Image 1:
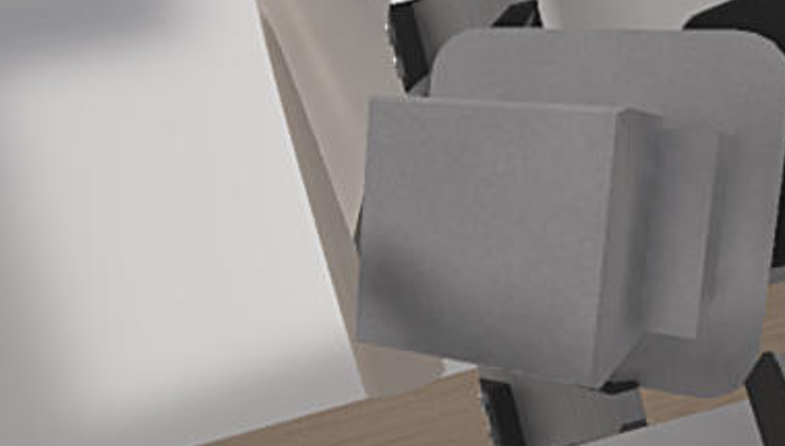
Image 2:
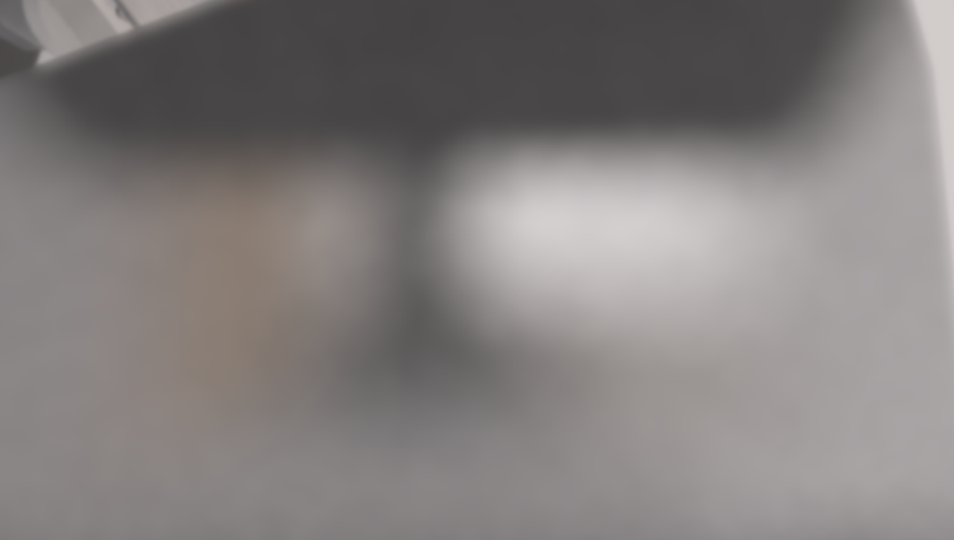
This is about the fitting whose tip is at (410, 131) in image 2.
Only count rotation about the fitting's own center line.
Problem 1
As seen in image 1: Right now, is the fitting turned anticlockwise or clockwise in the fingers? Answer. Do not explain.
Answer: clockwise
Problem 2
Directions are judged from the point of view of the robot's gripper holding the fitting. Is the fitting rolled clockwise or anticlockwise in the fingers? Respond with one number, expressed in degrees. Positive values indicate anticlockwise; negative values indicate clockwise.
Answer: +20
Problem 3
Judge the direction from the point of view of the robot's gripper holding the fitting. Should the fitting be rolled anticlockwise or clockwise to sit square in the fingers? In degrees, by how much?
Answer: clockwise, 20°
